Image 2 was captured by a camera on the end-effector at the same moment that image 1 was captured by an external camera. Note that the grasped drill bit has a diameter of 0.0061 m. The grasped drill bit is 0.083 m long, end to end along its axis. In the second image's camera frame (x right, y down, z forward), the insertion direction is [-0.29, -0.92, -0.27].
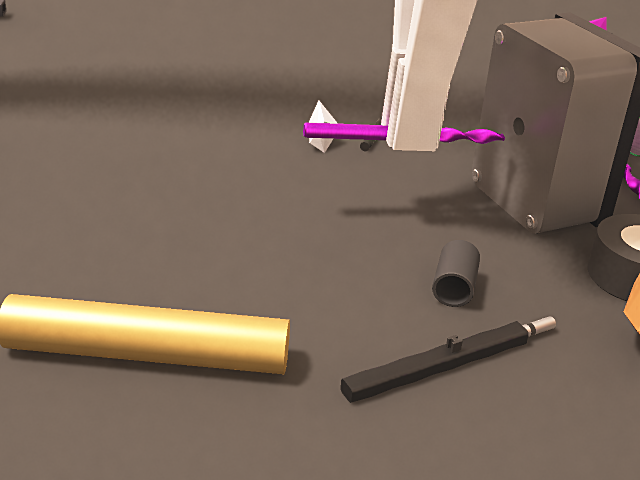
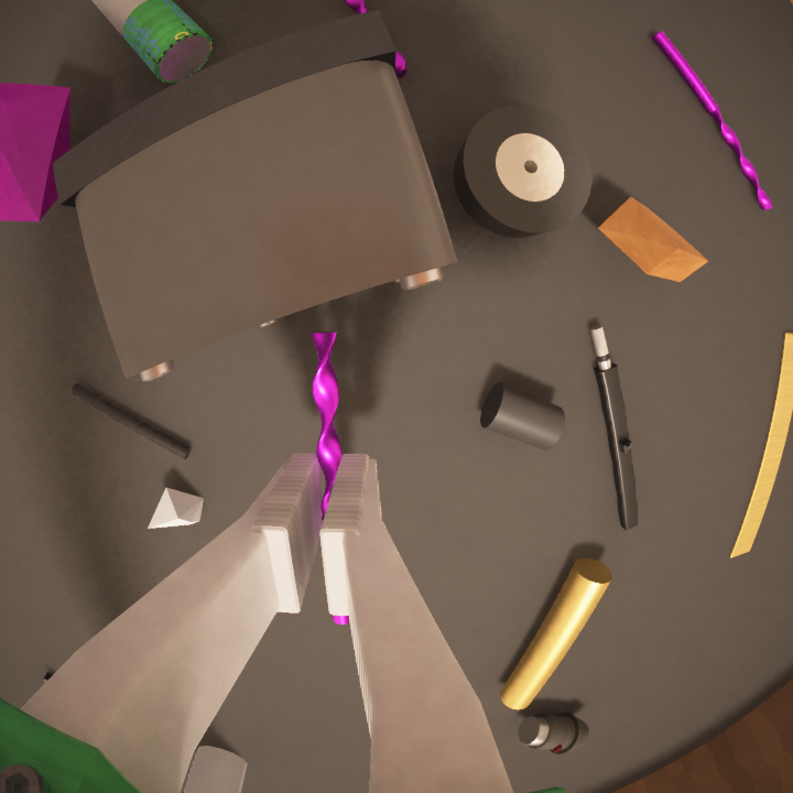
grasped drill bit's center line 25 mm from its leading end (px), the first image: (443, 135)
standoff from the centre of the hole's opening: 6.8 mm
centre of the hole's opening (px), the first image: (518, 126)
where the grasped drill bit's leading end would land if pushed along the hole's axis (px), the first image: (515, 135)
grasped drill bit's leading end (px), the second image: (323, 332)
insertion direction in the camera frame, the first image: [0.91, -0.18, 0.37]
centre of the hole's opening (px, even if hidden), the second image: (313, 303)

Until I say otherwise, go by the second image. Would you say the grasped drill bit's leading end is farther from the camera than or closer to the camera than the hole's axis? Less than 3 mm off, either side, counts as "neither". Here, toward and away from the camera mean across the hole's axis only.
farther
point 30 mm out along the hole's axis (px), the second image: (357, 432)
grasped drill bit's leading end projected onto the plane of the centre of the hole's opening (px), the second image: (314, 303)

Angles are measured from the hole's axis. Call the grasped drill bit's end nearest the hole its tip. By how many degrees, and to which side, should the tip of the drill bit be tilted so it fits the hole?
16.8° to the left

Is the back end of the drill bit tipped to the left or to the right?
left
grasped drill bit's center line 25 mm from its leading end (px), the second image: (328, 439)
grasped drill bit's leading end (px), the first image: (502, 137)
